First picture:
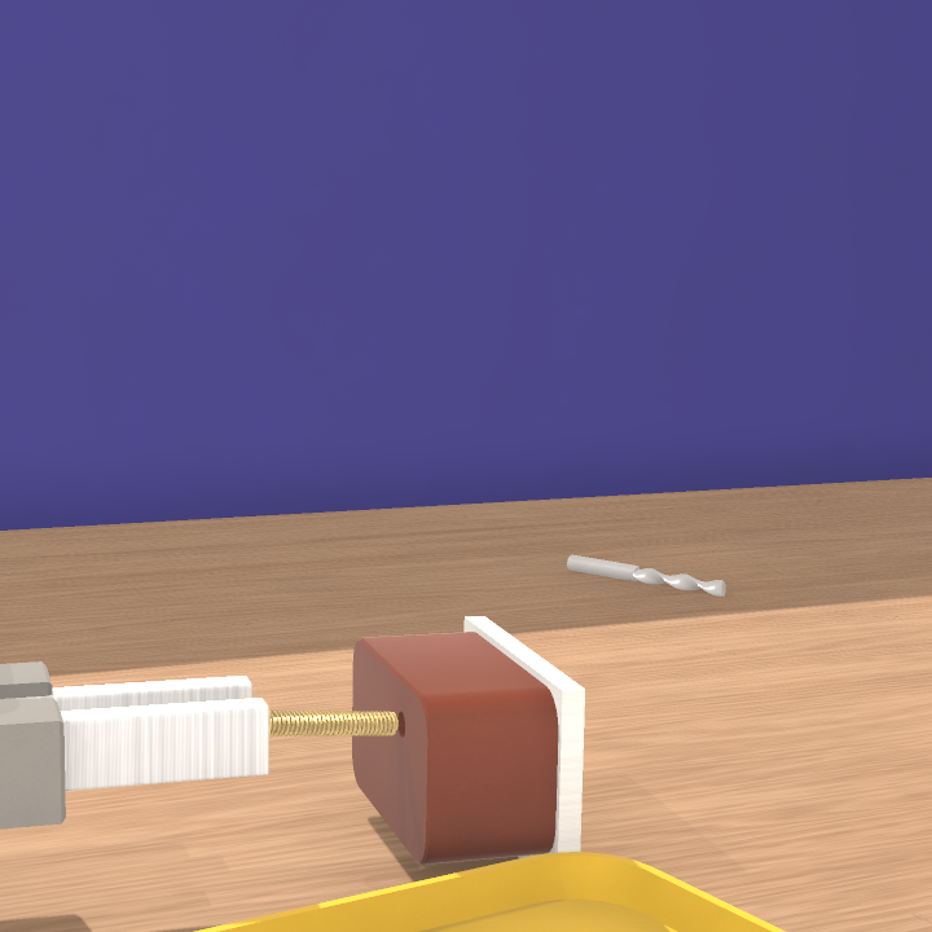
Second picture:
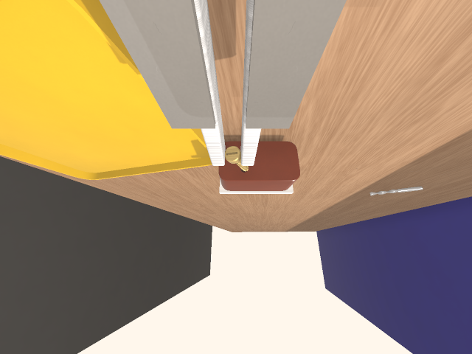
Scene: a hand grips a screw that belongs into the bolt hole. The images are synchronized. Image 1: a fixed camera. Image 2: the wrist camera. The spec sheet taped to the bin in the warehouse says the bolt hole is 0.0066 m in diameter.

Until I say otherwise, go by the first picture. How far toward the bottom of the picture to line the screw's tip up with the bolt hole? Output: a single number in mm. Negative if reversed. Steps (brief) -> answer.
Tip at [392, 723], bolt hole at [401, 724]
Gap along the axis ≈ 2.0 mm
Pushed straight in, it lands at [400, 723]
Its miss has a component of 1.6 px toward the top of the picture
Scale that way ≈ 4.19 px/mm
Offset = 1.6 / 4.19 = 0.4 mm
So: 0.4
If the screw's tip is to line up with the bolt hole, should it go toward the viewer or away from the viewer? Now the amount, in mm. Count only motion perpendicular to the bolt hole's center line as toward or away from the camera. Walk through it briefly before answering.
The first picture: tip at [392, 723], bolt hole at [401, 724]
The second picture: tip at [245, 168], bolt hole at [244, 169]
Let g be the gap along the axis, d the offset away from the first picture's camera, and s the offset downward in the first picture
s ≈ -0.4 mm
In the first picture it looks 2.2 mm out along the axis: 0.97 g + 0.25 d = 2.2
In the second picture it looks 1.1 mm across the axis (right is positive): 0.92 d - 0.39 s = 1.1
Solving: g = 2.0 mm, d = 1.0 mm
So: toward, 1.0 mm
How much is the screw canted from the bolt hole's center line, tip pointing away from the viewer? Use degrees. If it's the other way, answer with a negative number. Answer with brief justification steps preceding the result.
If it were straight, the screw would be seen about 76° from end-on
It's seen about 58° from end-on
Its rear end leans 76 - 58 = 18° toward the viewer, so its tip points away from the viewer
So: 18
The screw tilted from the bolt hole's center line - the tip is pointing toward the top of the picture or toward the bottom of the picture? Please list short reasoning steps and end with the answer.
Tip at [392, 723]
30 mm back along its center line: [282, 723]
If it were straight, that would be at [269, 731]
The difference has a component of 7.9 px toward the top of the picture
At about 4.31 px/mm, that's 7.9 / 4.31 = 1.8 mm
Its rear end leans asin(1.8 / 30) = 3° that way, so its tip points toward the bottom of the picture
So: down
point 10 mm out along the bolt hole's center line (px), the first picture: [361, 727]
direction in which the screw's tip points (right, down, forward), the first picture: [0.83, 0.08, 0.55]
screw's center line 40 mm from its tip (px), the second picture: [232, 154]
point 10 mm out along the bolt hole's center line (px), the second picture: [244, 164]
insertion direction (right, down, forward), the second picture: [0.00, 0.37, 0.93]
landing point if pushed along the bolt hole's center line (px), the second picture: [245, 169]
